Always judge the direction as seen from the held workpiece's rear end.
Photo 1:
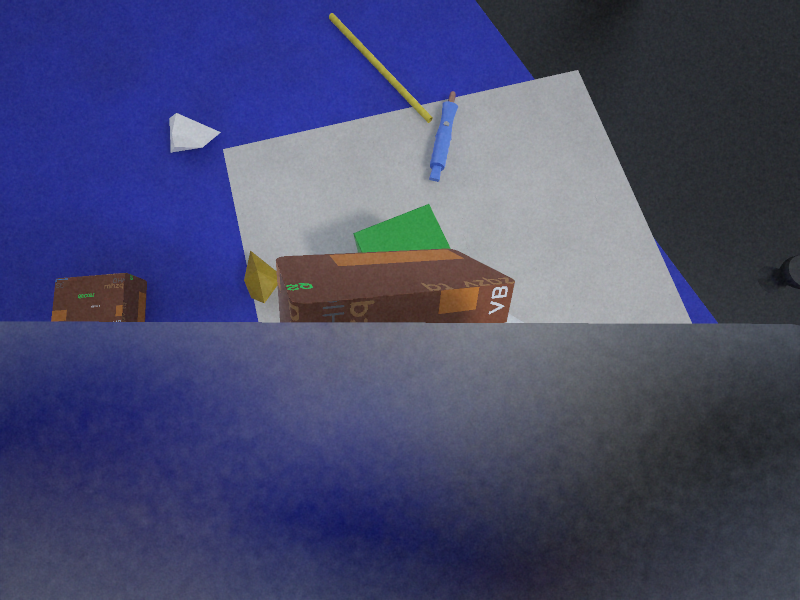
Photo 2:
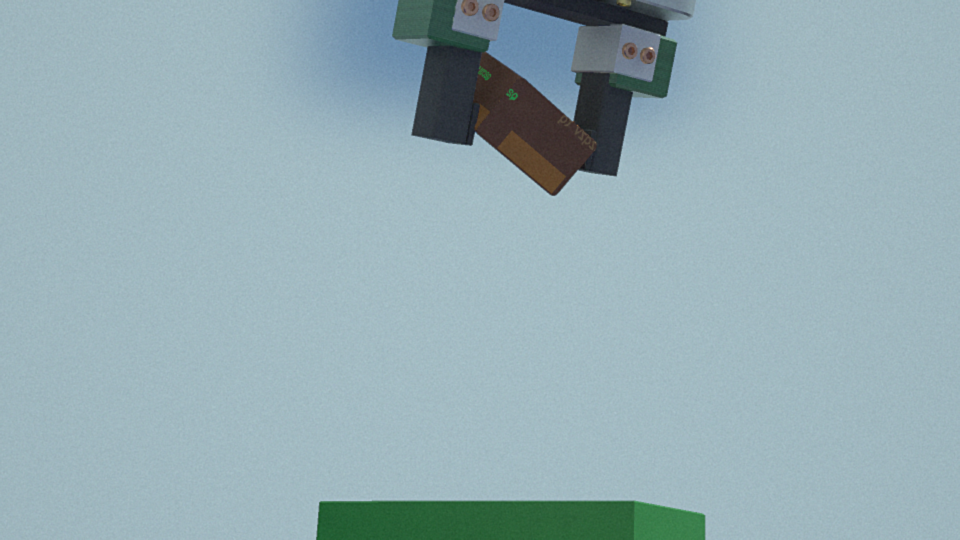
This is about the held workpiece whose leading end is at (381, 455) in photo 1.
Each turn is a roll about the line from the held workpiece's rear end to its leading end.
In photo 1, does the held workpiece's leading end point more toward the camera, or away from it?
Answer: Away

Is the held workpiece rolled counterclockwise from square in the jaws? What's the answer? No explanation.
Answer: Yes

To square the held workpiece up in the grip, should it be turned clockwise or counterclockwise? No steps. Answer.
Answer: Clockwise
